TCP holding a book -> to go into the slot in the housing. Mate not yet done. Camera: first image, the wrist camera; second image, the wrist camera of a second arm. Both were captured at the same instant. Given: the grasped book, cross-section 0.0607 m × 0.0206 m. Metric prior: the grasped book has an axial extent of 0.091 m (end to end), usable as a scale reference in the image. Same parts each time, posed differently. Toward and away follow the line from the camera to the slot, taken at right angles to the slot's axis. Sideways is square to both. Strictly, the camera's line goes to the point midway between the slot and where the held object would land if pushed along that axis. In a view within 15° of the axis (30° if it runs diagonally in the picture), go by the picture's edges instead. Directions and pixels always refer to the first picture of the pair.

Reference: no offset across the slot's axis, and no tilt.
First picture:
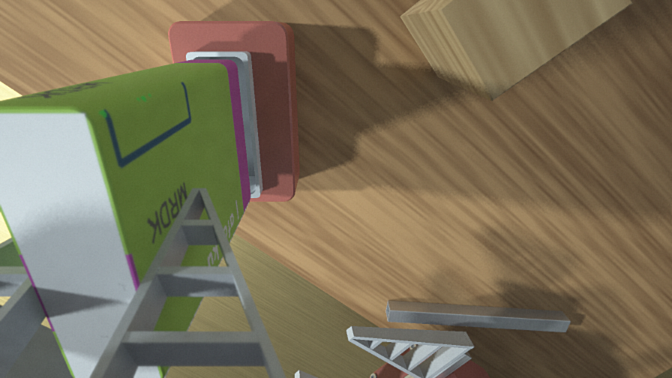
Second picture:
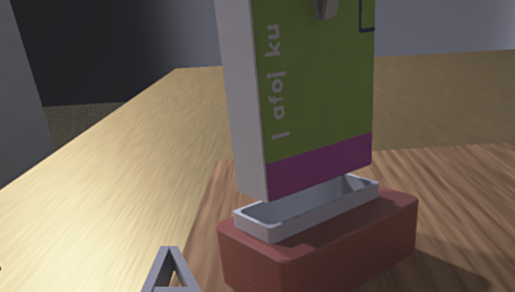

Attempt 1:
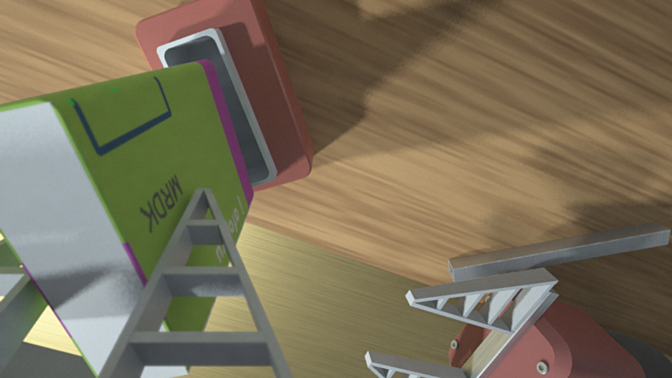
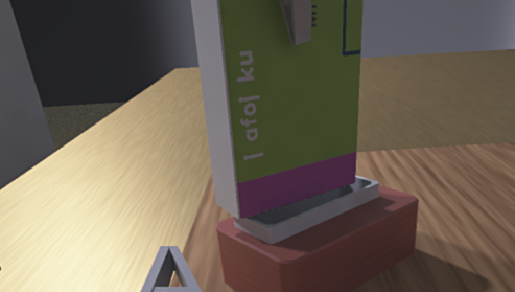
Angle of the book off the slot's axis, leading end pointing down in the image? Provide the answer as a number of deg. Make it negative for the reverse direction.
+1
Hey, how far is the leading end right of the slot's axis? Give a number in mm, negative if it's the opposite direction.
-3.9
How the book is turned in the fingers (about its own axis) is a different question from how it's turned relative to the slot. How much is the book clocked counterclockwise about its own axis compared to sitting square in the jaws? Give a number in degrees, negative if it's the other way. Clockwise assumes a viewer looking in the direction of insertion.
+11
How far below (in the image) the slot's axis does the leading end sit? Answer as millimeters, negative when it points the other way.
+7.8
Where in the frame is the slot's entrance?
(220, 119)
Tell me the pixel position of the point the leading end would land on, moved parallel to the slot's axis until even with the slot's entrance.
(213, 137)

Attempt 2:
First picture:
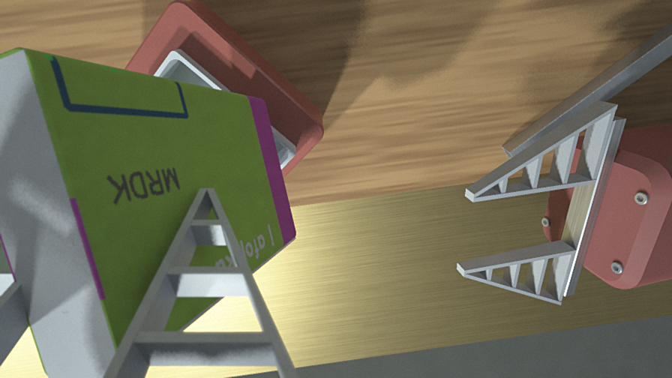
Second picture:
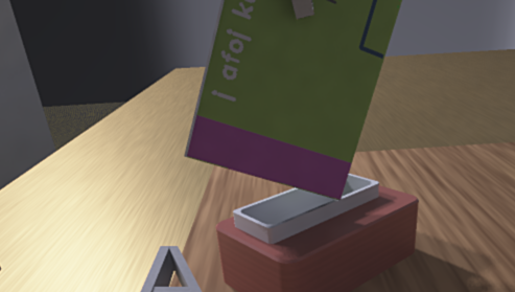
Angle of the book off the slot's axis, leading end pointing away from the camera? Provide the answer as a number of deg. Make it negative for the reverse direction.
+8
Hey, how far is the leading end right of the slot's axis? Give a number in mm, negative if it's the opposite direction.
+22.4
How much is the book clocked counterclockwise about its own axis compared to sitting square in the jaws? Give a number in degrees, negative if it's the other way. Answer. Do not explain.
+13
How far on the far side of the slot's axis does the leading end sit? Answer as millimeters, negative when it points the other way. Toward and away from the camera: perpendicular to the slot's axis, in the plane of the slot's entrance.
+7.0
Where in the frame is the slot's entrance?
(222, 125)
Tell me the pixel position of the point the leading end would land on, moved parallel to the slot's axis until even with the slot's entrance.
(263, 160)

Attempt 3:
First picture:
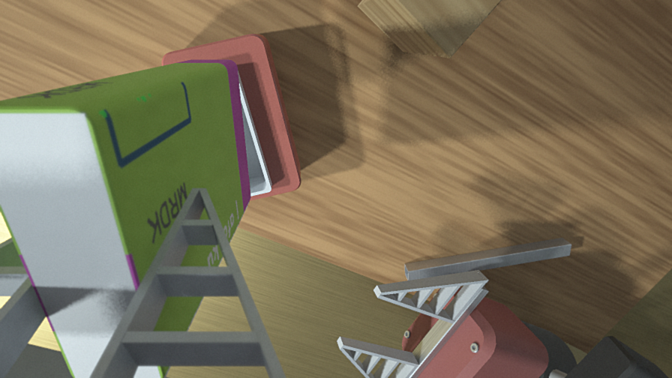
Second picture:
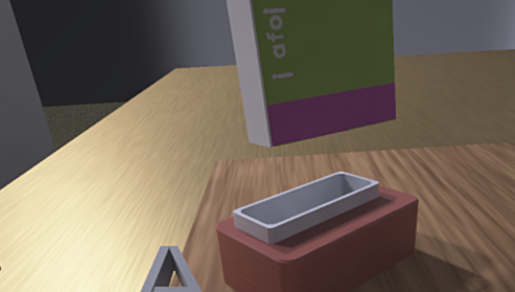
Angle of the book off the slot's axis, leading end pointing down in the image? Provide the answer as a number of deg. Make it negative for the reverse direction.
-1
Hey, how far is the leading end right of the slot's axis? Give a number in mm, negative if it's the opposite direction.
+1.2
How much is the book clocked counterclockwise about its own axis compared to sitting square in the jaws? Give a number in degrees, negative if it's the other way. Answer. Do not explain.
0
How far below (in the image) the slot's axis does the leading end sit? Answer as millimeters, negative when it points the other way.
-8.1
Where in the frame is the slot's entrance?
(230, 138)
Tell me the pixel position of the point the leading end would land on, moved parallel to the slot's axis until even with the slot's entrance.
(230, 122)
